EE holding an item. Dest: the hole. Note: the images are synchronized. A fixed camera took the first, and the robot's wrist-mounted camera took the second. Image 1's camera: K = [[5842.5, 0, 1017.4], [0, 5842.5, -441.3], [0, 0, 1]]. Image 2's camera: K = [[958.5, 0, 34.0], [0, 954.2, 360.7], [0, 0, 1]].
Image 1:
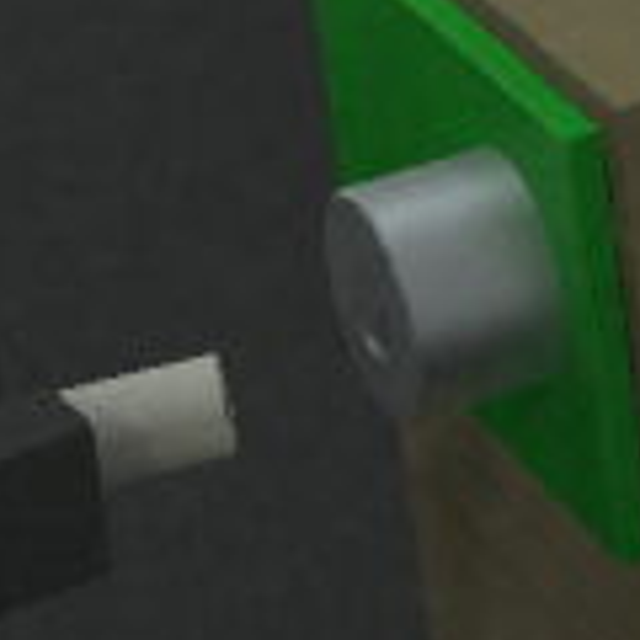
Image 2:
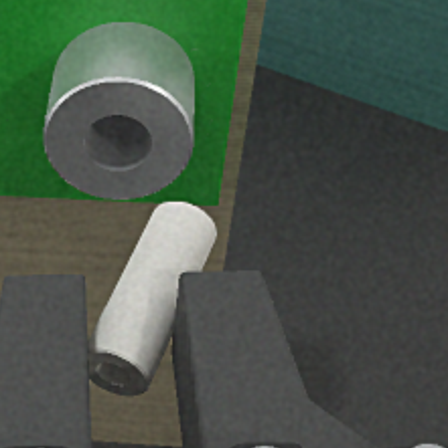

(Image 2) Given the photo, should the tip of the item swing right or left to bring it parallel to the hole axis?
left
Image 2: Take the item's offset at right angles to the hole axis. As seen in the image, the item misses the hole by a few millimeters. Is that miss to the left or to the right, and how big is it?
To the right, 9.7 mm
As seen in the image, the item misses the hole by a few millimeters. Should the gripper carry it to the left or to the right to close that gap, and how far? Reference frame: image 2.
To the left, 9.7 mm
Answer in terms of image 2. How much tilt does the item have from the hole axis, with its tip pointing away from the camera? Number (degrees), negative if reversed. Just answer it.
-5
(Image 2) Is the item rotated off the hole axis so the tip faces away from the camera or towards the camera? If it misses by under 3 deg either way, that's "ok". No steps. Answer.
towards
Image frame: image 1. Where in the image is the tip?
(226, 403)
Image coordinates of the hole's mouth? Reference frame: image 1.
(369, 307)
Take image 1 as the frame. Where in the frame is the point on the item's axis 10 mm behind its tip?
(112, 431)
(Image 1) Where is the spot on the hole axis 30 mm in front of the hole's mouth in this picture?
(47, 405)
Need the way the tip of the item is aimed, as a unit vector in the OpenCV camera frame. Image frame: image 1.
[0.97, -0.23, 0.10]
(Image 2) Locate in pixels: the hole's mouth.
(117, 143)
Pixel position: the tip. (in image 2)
(183, 226)
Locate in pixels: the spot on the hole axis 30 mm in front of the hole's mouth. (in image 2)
(102, 294)
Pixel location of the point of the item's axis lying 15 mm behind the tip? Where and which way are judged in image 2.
(143, 311)
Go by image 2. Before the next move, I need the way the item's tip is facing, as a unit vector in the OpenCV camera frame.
[0.41, -0.76, 0.50]
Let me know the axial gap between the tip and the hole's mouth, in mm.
17.0
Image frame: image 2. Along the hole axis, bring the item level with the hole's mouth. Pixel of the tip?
(185, 145)
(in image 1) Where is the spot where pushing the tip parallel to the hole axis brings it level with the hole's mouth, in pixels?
(409, 347)
